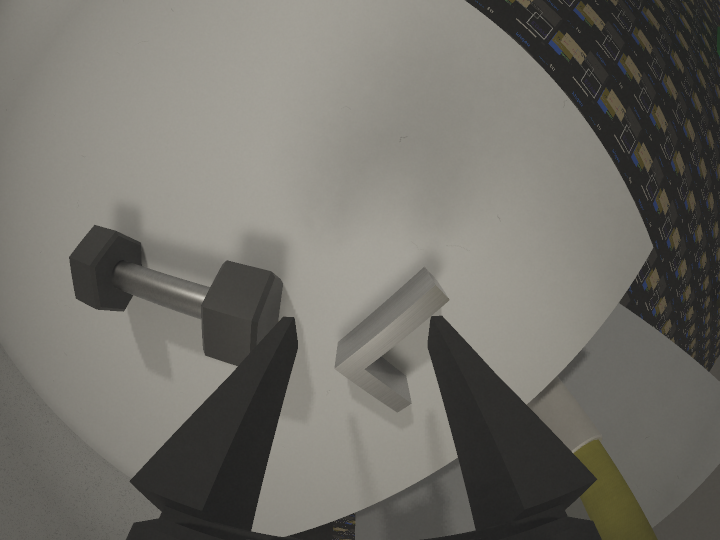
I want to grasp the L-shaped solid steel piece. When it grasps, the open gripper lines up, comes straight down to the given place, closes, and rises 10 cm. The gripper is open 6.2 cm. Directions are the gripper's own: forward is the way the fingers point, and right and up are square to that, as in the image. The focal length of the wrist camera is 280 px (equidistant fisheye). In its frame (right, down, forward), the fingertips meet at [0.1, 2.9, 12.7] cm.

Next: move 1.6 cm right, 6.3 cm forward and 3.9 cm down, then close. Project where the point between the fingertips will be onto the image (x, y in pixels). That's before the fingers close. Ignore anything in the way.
[385, 331]

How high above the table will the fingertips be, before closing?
1.6 cm

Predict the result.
It's held firmly, and lifts cleanly.

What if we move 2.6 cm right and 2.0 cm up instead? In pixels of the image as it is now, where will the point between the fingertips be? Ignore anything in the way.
[422, 291]

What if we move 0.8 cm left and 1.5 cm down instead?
[345, 358]

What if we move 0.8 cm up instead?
[362, 316]

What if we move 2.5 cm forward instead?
[362, 307]
